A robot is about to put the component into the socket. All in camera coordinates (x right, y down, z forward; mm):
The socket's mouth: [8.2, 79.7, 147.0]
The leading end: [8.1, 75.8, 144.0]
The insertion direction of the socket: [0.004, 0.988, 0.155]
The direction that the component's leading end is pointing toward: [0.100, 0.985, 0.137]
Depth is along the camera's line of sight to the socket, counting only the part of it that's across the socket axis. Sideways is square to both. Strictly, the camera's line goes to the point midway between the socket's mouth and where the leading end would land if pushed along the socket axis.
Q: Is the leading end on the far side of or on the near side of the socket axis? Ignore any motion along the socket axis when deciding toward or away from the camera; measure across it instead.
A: near side
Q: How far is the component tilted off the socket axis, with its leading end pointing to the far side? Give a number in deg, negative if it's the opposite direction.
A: -1
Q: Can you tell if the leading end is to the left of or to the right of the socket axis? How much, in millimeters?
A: 0.0 mm
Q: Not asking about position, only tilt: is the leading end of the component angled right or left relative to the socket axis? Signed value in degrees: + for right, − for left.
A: 6
